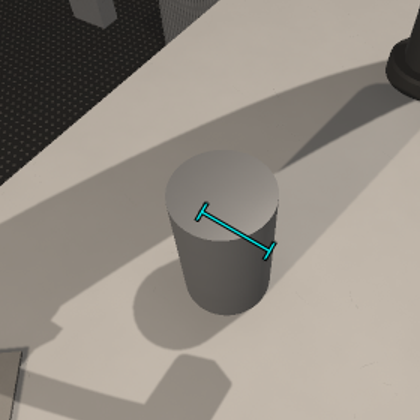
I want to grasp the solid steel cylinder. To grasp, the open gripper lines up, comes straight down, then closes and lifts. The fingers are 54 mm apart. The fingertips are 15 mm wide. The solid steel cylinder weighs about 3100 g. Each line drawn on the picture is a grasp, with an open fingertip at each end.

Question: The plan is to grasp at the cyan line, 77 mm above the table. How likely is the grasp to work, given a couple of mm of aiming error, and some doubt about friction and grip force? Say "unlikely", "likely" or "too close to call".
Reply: unlikely
